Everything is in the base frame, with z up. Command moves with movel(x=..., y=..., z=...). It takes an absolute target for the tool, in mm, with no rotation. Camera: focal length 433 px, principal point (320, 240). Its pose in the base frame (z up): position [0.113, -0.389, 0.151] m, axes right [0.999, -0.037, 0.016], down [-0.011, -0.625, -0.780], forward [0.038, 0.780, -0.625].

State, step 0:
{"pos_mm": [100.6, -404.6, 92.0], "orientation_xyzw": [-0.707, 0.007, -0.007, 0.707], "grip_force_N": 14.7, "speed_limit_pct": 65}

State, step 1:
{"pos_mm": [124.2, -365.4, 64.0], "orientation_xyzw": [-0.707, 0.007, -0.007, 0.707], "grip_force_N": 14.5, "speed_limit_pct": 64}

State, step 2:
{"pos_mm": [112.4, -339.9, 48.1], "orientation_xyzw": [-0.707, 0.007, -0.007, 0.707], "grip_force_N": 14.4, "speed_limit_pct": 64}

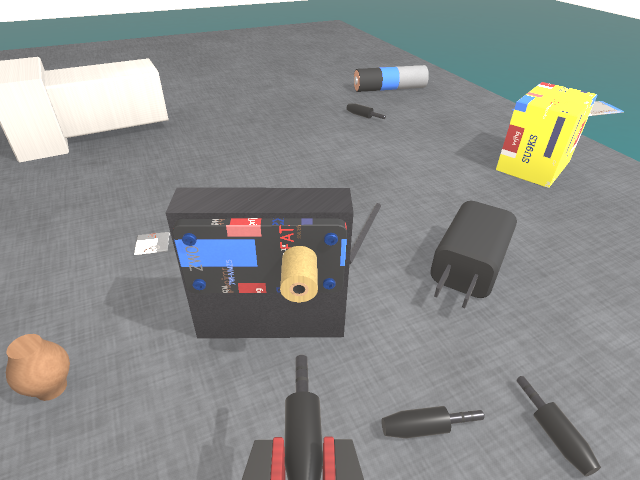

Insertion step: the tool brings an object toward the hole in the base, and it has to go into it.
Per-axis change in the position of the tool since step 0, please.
[11.8, 64.7, -43.9]
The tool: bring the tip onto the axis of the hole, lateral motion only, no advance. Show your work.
Now at [112.4, -339.9, 48.1]
Move by [-1.0, 0.0, 2.3]
x: 112.4 - 1.0 = 111.4
y: -339.9 + 0.0 = -339.9
z: 48.1 + 2.3 = 50.4
Answer: movel(x=111.4, y=-339.9, z=50.4)
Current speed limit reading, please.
64%
